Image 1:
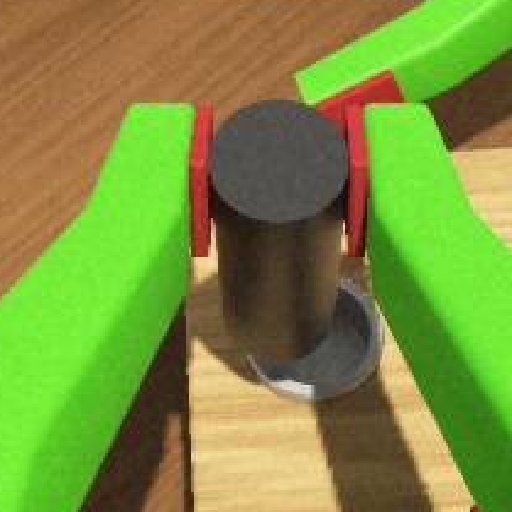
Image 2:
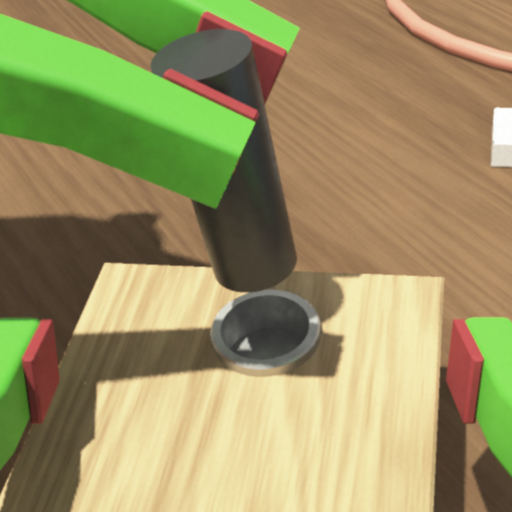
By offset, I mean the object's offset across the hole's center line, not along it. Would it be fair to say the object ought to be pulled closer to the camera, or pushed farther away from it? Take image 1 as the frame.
pushed
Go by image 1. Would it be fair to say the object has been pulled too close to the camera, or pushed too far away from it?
pulled
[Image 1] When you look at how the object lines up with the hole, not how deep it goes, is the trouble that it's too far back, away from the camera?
No
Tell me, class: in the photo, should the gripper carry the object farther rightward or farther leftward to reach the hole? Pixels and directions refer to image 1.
It should carry it farther rightward.
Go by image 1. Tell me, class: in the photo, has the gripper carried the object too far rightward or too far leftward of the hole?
It has carried it too far leftward.
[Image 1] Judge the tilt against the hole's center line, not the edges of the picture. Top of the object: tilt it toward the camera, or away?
Away
